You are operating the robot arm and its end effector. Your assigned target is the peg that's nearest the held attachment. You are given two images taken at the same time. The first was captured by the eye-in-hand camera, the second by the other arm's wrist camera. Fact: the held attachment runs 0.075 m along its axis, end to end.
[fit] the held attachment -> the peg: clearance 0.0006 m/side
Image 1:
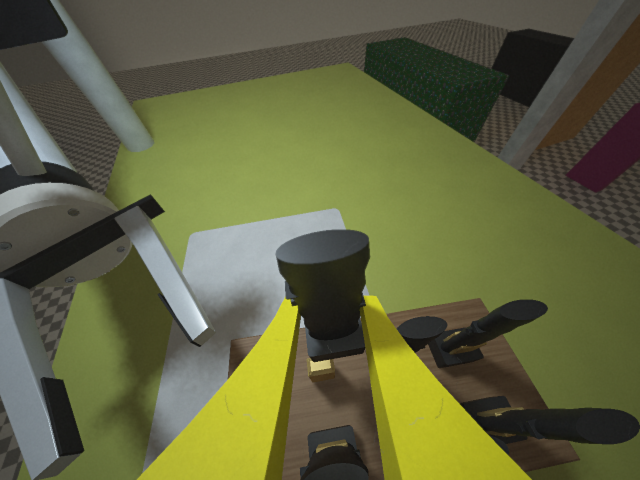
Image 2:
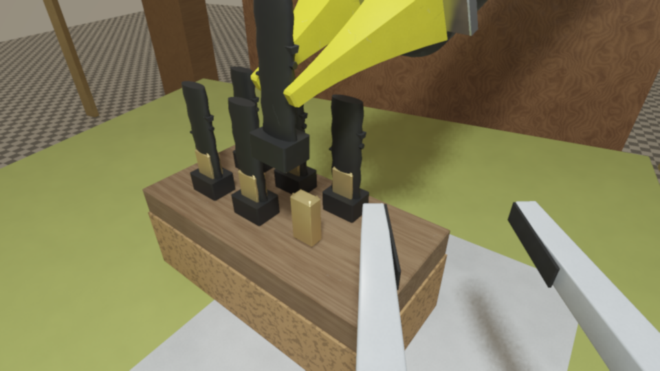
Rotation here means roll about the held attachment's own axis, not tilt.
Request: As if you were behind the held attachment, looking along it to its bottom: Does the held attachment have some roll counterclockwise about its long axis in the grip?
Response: yes
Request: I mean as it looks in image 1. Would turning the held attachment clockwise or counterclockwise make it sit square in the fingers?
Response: clockwise
